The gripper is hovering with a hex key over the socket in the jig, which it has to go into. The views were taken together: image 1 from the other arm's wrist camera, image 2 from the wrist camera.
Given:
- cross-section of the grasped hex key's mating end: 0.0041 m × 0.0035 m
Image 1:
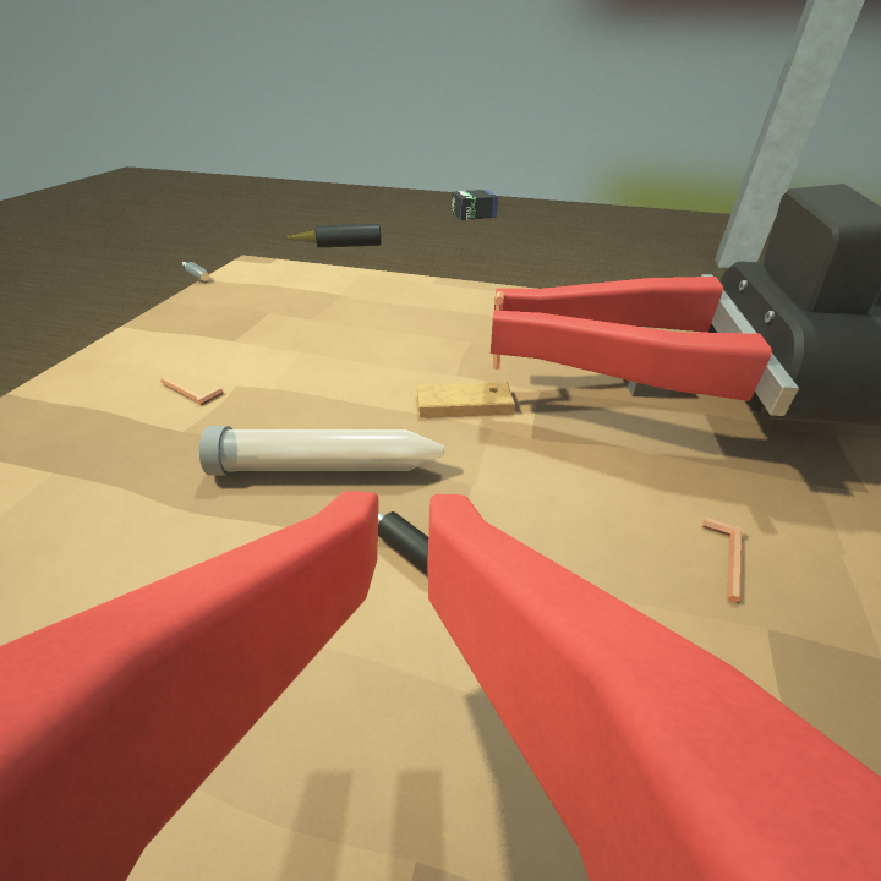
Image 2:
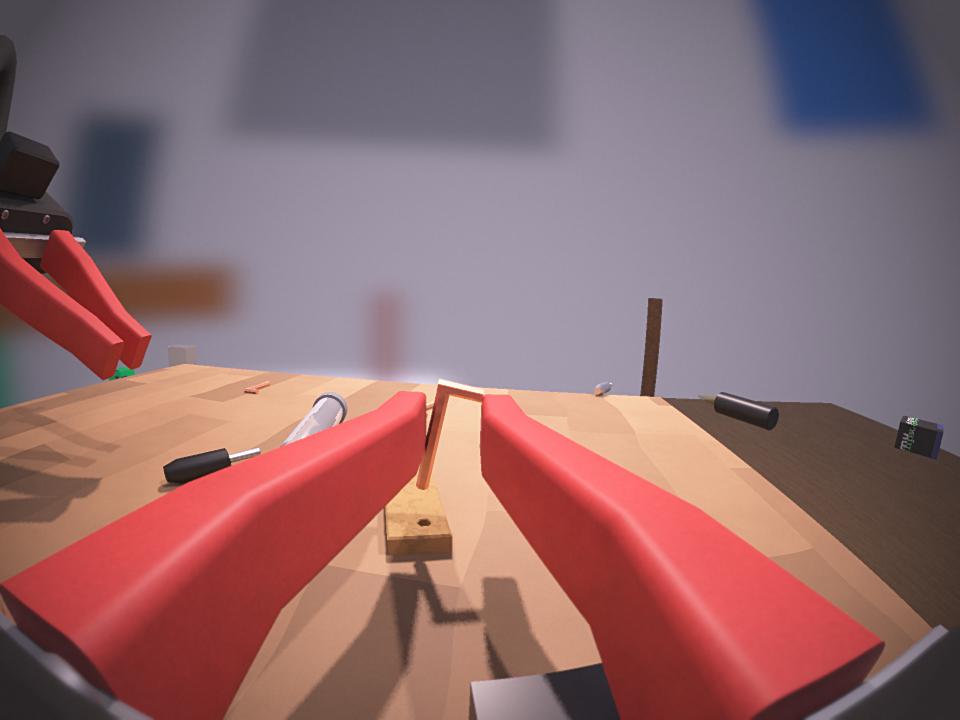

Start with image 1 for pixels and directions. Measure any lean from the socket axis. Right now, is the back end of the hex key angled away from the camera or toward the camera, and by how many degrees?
Away from the camera, 11 degrees

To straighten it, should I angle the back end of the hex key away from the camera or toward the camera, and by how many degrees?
Toward the camera, 11 degrees

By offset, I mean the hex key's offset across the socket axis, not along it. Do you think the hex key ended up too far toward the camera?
Yes

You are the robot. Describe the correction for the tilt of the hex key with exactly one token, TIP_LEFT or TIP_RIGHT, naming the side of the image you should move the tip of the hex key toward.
TIP_LEFT

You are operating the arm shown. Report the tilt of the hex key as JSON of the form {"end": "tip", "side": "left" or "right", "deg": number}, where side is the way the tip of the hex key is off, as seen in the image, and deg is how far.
{"end": "tip", "side": "right", "deg": 3}

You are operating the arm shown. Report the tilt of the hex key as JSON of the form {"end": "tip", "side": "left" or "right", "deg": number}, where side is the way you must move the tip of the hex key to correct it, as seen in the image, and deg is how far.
{"end": "tip", "side": "left", "deg": 3}
